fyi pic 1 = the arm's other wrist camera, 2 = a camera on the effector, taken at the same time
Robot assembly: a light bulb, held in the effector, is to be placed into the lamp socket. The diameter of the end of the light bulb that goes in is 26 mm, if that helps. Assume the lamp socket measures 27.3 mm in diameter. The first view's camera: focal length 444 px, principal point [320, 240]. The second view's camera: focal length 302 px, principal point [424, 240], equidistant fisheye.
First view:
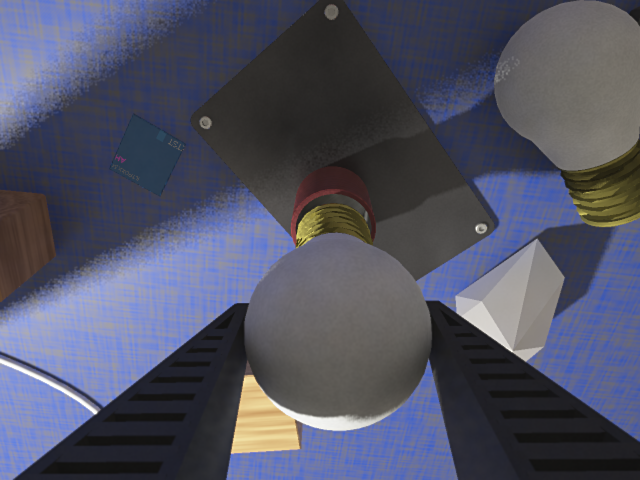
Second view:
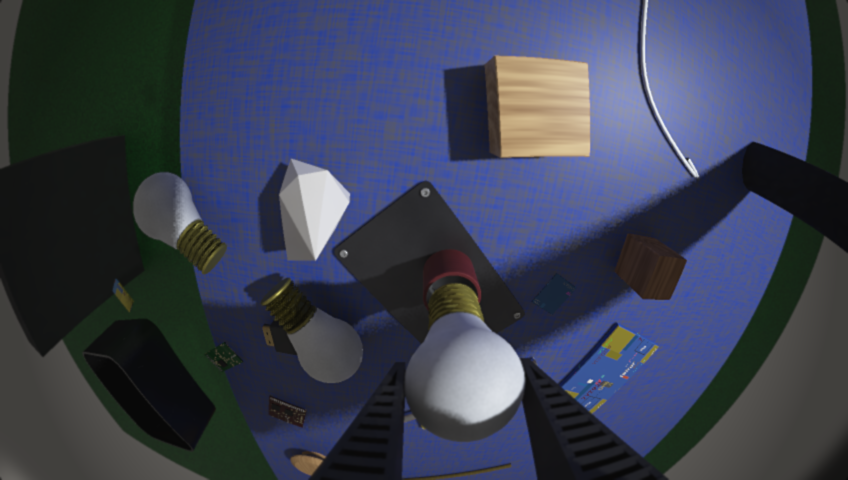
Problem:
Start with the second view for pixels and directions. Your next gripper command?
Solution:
It's lined up and straight, so push it straight in.
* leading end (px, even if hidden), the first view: [333, 235]
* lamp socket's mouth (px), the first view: [333, 229]
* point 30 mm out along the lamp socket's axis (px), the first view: [334, 270]
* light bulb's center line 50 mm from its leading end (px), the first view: [336, 320]
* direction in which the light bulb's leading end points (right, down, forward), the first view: [0.01, -0.43, 0.90]
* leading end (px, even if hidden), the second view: [453, 303]
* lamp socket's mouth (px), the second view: [452, 297]
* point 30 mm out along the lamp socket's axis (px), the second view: [457, 334]
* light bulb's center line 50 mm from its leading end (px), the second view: [463, 375]
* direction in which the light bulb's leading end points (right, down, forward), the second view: [0.00, -0.38, 0.92]
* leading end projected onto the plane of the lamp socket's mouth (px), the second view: [452, 297]
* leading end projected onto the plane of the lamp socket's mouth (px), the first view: [333, 229]
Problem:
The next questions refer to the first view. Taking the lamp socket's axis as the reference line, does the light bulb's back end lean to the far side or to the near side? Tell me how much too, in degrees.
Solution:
0°
